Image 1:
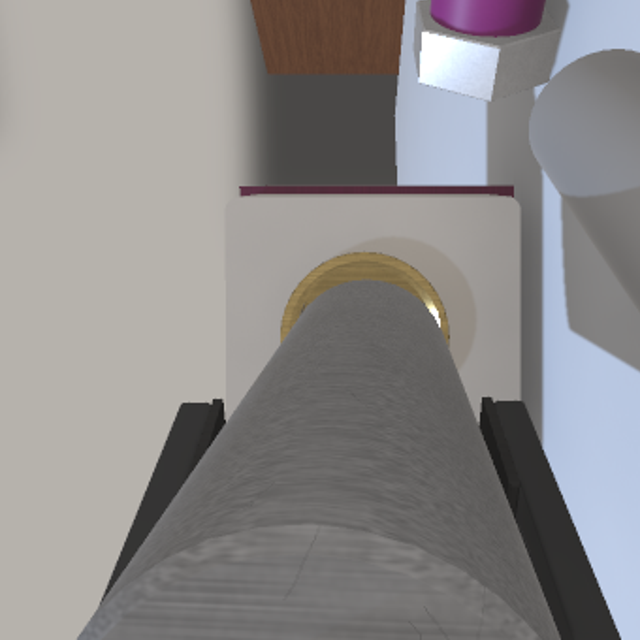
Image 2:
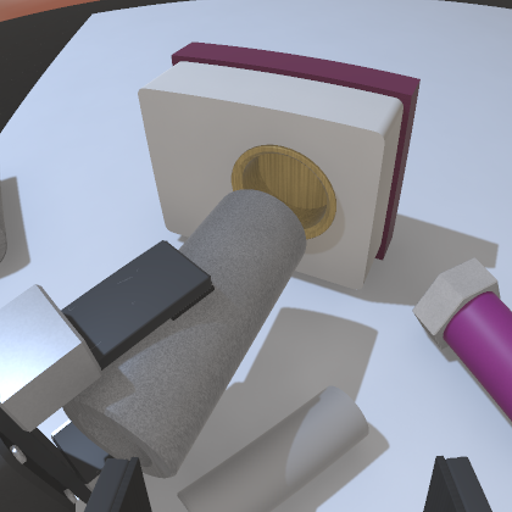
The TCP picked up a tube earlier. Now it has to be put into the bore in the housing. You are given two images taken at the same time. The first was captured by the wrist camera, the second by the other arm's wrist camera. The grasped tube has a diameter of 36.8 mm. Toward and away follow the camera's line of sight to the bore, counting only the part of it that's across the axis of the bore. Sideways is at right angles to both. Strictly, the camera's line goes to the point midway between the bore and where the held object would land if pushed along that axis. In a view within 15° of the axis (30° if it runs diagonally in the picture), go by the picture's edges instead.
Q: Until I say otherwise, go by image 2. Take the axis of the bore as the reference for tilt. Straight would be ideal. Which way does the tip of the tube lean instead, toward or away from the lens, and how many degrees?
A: Away from the lens, 3°
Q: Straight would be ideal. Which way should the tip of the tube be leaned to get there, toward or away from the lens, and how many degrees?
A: Toward the lens, 3°
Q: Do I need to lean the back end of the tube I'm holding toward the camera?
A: No.
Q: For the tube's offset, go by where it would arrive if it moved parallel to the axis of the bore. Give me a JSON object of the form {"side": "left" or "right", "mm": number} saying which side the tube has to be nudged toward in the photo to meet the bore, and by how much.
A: {"side": "left", "mm": 1.2}
